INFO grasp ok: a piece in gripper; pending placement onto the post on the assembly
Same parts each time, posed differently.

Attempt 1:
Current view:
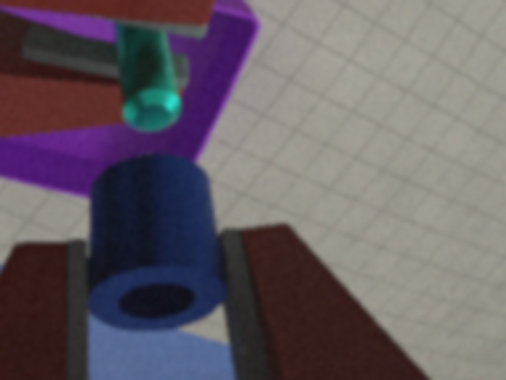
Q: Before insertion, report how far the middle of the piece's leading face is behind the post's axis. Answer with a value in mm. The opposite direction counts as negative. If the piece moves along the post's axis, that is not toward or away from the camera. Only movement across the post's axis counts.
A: 3.8
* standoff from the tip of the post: 10.3 mm

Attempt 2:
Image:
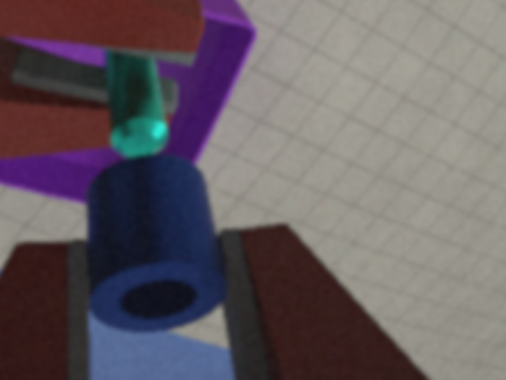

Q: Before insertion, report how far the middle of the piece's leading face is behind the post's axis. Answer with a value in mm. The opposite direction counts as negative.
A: 0.0
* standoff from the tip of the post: 9.1 mm

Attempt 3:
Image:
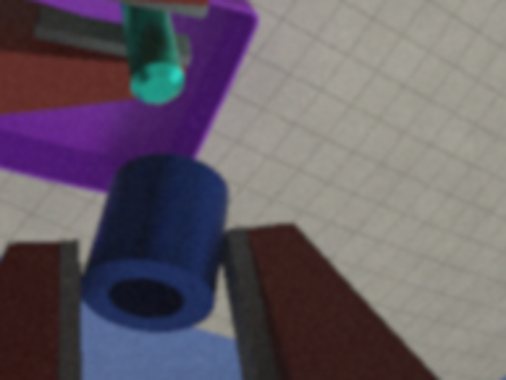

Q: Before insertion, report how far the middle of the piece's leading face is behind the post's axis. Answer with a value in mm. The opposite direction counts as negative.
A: 2.2
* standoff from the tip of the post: 18.7 mm

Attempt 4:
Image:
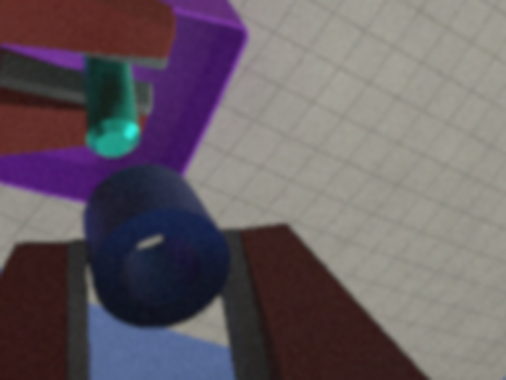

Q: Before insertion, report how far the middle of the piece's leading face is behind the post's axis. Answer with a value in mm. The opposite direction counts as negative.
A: -0.6
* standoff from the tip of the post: 15.7 mm

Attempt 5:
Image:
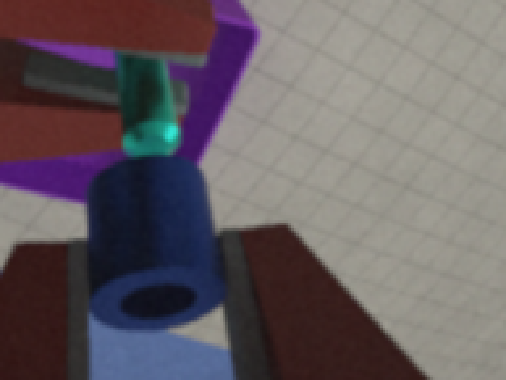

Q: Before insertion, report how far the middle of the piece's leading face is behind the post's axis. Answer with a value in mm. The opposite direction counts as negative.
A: -0.4
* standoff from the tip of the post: 8.0 mm

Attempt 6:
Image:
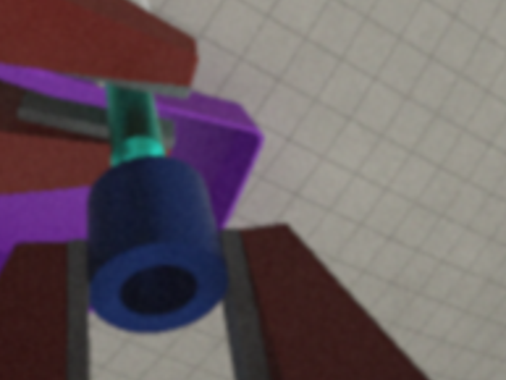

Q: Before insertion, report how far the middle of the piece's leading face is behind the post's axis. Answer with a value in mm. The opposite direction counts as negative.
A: -2.6
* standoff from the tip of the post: 11.9 mm

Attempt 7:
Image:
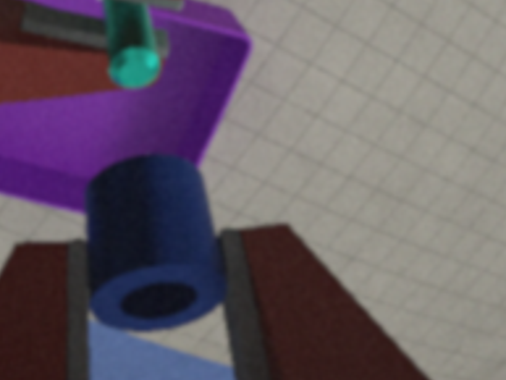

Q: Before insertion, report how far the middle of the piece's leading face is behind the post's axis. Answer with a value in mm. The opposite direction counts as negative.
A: 1.1
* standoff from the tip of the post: 25.1 mm

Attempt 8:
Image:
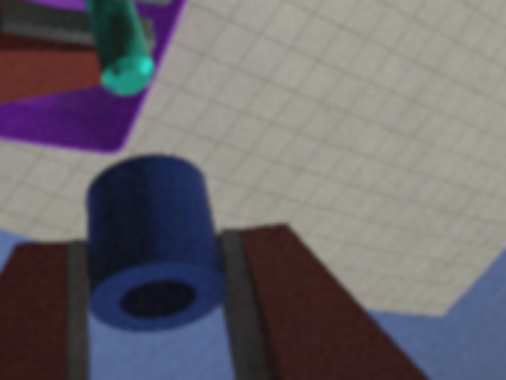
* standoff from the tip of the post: 21.0 mm
